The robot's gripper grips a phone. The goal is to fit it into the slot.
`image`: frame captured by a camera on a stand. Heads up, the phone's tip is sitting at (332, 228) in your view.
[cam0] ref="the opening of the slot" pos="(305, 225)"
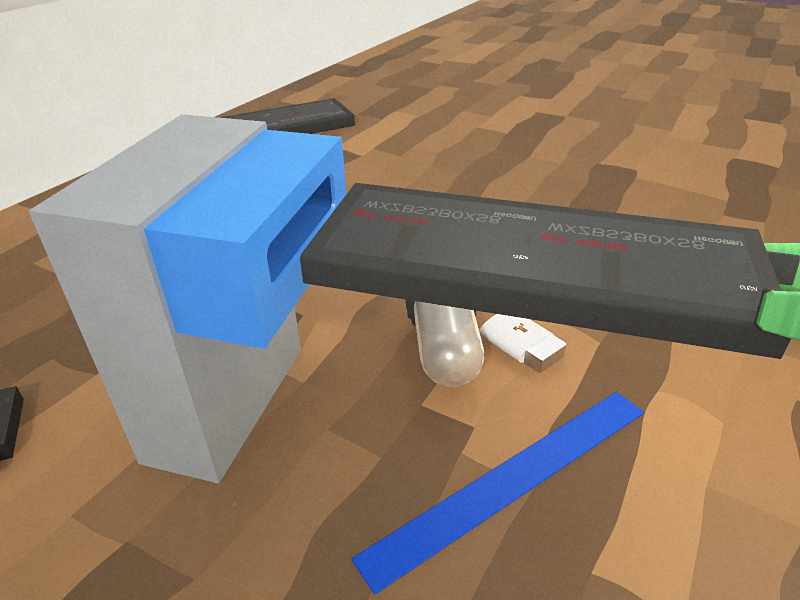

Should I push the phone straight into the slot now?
Yes. It's lined up and straight, so slide it straight in.
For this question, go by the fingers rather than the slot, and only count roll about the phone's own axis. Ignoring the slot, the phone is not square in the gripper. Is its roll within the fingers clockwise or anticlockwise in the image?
Anticlockwise
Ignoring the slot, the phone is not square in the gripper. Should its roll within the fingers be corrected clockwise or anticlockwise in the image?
Clockwise
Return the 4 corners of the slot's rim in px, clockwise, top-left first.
(332, 173), (335, 206), (273, 286), (267, 250)
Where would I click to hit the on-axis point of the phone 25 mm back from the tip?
(406, 238)
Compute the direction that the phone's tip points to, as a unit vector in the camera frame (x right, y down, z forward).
[-0.96, -0.15, 0.23]
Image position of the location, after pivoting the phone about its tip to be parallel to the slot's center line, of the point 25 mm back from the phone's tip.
(406, 238)
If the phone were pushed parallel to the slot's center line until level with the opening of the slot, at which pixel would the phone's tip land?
(305, 225)
